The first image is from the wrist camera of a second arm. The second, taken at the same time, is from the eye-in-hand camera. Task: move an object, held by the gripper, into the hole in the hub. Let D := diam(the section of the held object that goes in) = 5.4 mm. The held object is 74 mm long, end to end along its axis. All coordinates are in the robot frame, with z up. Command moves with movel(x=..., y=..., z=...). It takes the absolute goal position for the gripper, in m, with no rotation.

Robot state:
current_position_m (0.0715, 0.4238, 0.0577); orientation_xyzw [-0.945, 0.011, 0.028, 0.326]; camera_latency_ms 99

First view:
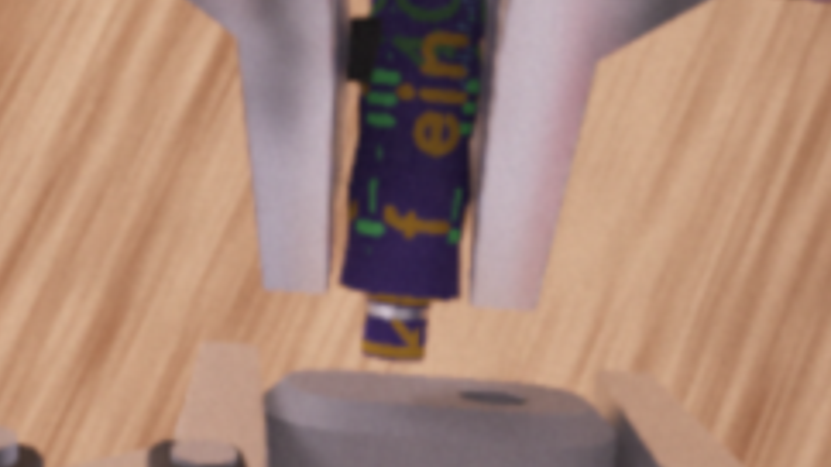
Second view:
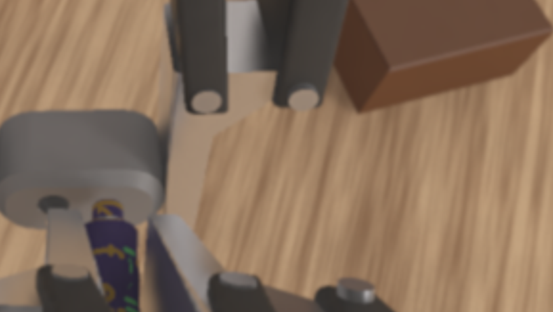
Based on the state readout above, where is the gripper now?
(0.0715, 0.4238, 0.0577)
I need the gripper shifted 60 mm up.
movel(x=0.0715, y=0.4238, z=0.1177)
